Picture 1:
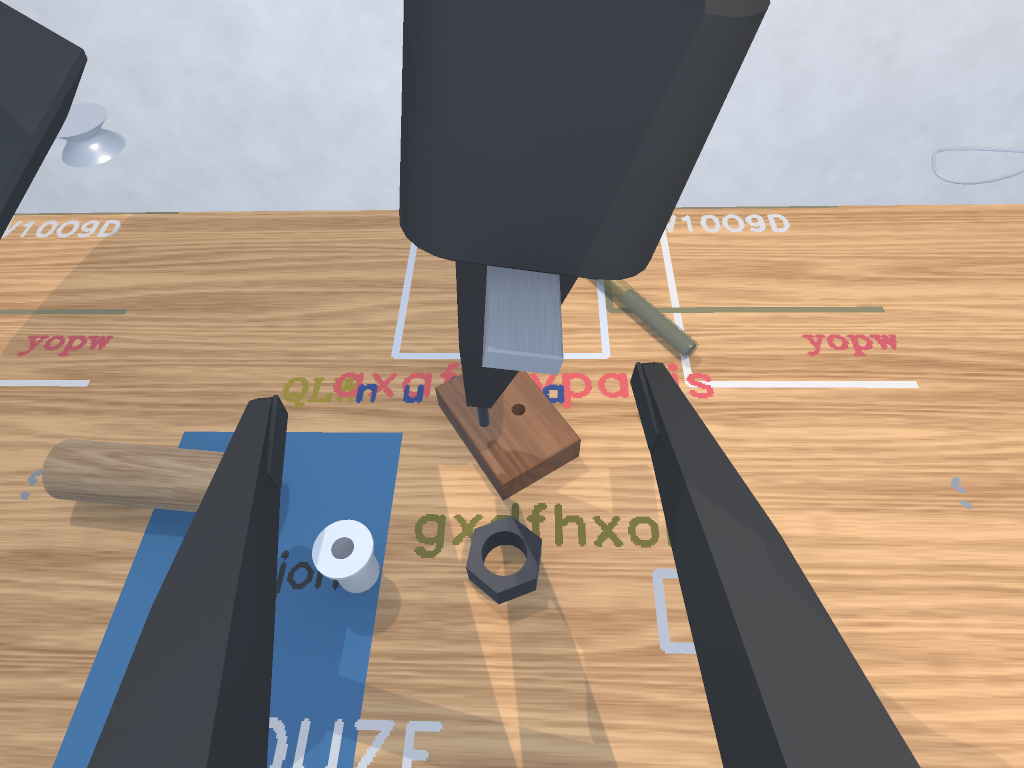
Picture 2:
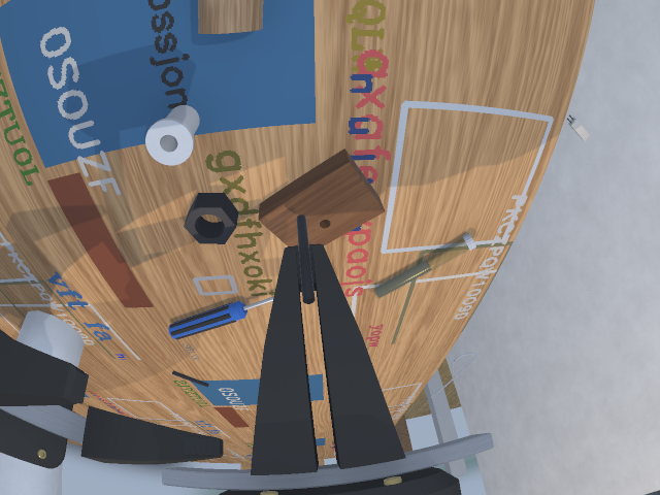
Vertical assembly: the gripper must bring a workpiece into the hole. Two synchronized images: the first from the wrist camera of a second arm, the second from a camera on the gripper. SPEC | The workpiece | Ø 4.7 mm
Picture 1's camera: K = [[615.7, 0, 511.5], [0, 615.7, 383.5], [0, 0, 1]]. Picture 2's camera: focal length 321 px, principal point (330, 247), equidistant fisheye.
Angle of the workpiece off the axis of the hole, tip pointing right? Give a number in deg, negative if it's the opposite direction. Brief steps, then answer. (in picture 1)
Tip at (484, 422)
10 mm back along its center line: (482, 408)
If it were straight, that would be at (482, 408)
The difference has a component of 0.0 px right
At about 2.59 px/mm, that's 0.0 / 2.59 = 0.0 mm
Its back end leans asin(0.0 / 10) = 0° that way
Final answer: 0
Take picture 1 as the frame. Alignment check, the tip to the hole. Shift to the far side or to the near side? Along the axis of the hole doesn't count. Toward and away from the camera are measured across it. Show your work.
Picture 1: tip at (484, 422), hole at (518, 409)
Picture 2: tip at (301, 218), hole at (325, 224)
Let g be the gap along the axis, d the offset away from picture 1's camera, and s the offset to the right in picture 1
s ≈ -14.5 mm
In picture 1 it looks -4.6 mm out along the axis: 0.55 g + 0.83 d + 0.04 s = -4.6
In picture 2 it looks -10.9 mm across the axis (right is positive): 1.0 d - 0.02 s = -10.9
Solving: g = 9.6 mm, d = -11.2 mm
Final answer: Far side
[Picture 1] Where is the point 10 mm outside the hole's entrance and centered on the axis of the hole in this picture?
(518, 396)
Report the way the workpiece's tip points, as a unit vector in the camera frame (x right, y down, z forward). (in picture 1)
[0.03, 0.59, 0.81]
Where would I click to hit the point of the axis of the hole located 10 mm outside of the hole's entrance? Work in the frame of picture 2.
(327, 236)
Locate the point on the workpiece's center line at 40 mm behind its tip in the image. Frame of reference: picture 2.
(307, 282)
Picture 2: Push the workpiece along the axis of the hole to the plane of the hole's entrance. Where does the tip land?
(300, 206)
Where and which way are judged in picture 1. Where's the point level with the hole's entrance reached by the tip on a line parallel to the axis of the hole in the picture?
(485, 435)
